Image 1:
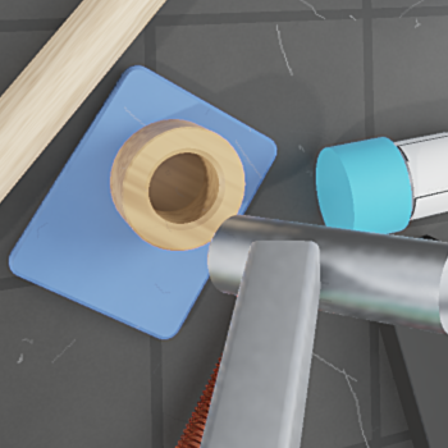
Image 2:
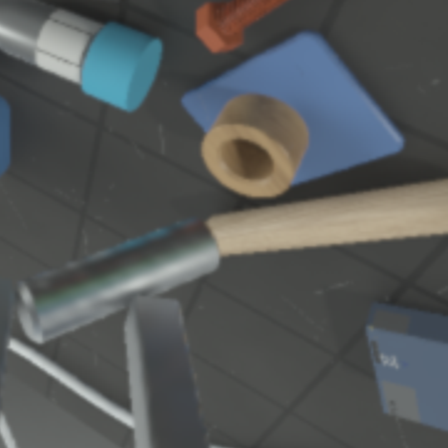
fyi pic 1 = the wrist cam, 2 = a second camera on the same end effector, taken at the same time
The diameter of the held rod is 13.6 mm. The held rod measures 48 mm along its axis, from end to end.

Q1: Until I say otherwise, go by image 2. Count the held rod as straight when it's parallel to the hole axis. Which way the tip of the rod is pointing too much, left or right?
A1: It points too much to the right.
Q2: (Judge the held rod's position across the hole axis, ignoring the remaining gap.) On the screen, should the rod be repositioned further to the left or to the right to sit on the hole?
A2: It should be repositioned further to the left.
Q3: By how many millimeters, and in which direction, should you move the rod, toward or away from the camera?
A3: 5.0 mm away from the camera
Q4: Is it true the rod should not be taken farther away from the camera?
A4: No
